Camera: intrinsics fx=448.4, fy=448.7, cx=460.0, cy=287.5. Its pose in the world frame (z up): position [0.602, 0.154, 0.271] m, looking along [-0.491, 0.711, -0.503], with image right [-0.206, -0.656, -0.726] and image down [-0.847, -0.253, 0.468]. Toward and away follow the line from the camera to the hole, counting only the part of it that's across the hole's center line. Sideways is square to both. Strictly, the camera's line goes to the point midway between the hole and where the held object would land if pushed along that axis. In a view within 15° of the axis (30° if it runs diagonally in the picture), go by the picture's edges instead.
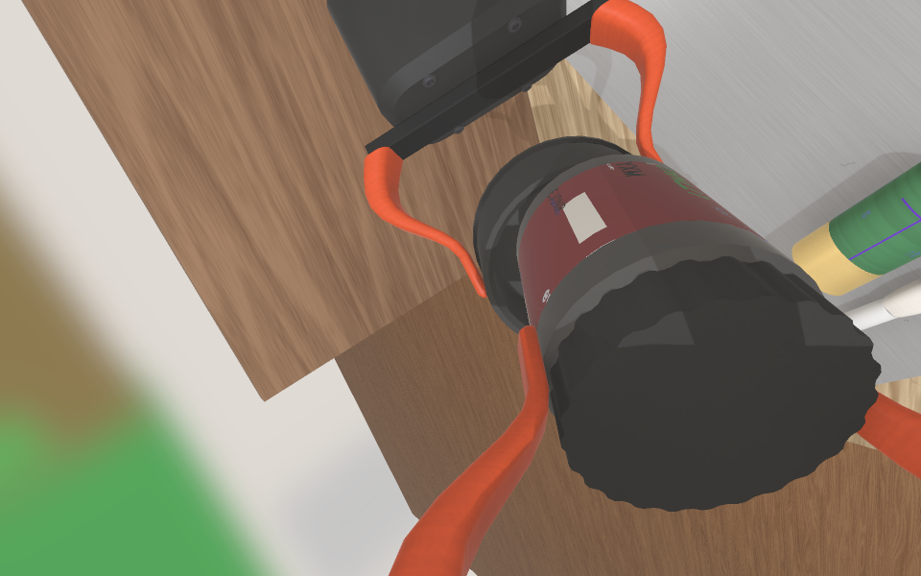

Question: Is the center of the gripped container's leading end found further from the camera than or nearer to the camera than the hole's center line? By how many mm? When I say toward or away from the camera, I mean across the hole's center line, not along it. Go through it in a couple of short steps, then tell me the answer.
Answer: Leading end at (604, 241), hole at (586, 265)
Gap along the axis ≈ 11.2 mm
Pushed straight in, it lands at (594, 228)
Its miss has a component of 26.8 px nearer to the camera
Scale that way ≈ 2.56 px/mm
Offset = 26.8 / 2.56 = 10.5 mm
=> 10.5 mm nearer

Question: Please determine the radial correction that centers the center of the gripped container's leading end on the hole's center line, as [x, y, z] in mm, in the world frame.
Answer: [-13.4, 2.2, 2.7]

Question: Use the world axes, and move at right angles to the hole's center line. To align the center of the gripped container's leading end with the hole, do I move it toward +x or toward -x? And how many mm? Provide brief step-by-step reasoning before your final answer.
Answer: Move to the right ≈ -9.1 mm, along [0.44, -0.57, -0.69]
Move further from the camera ≈ 10.5 mm, along [-0.90, -0.28, -0.34]
x: -9.1 × 0.44 + 10.5 × -0.9 = -13.5 mm
=> 13.5 mm -x

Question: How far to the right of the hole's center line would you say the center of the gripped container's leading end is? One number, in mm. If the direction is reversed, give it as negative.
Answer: 9.1

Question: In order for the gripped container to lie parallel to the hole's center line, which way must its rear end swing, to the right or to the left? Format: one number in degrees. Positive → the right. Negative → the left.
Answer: 4

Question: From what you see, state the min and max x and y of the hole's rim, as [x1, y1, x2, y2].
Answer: [494, 174, 678, 340]

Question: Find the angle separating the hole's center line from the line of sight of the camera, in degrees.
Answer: 32

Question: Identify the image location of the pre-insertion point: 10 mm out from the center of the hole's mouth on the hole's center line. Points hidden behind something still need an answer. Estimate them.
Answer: (595, 279)

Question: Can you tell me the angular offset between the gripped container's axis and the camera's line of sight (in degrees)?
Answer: 30

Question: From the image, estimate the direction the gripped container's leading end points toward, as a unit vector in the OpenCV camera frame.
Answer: [0.02, -0.52, 0.85]

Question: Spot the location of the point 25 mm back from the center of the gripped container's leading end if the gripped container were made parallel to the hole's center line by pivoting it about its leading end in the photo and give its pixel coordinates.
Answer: (635, 280)
